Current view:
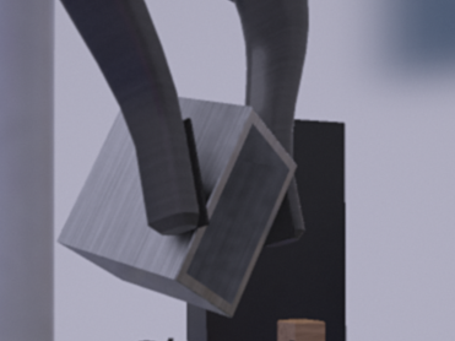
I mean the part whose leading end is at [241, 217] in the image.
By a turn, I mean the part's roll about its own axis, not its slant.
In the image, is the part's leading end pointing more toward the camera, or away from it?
Toward

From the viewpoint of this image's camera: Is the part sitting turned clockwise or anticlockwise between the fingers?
Clockwise
